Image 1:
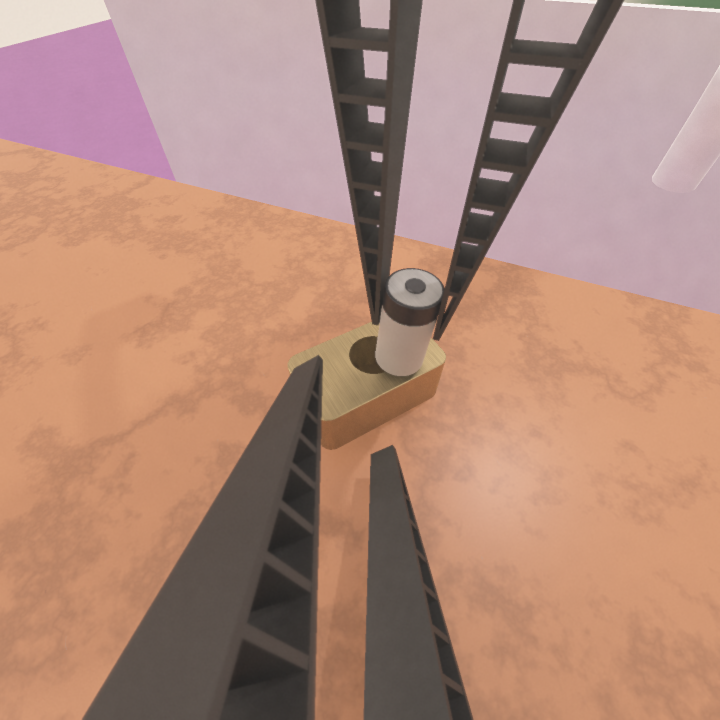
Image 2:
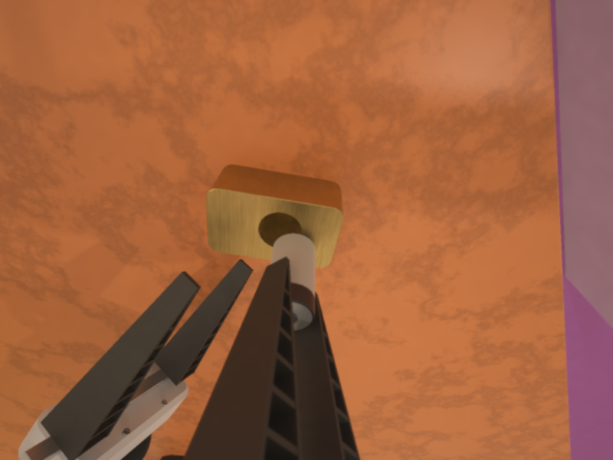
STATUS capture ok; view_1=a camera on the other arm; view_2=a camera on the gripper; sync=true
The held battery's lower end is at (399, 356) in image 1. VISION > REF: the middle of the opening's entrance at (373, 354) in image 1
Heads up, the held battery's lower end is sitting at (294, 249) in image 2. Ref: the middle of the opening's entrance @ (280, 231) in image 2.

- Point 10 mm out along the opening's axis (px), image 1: (373, 342)
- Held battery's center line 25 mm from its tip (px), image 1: (406, 325)
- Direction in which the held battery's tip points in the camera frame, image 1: [-0.05, 0.59, 0.80]
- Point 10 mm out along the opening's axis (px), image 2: (278, 241)
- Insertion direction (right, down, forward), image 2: [0.06, -0.59, 0.80]
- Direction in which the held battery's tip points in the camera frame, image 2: [0.04, -0.64, 0.77]
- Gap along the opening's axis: 2.6 mm
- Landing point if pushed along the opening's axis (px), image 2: (294, 246)
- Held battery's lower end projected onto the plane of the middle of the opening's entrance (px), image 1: (398, 359)
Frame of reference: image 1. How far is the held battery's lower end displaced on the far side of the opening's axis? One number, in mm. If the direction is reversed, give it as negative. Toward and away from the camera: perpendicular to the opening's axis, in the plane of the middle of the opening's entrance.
-2.1
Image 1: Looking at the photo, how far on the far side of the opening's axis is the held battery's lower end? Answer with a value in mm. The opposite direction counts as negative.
-2.1
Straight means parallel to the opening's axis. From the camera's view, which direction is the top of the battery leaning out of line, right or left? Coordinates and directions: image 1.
Right
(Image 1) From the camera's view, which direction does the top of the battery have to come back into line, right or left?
Left
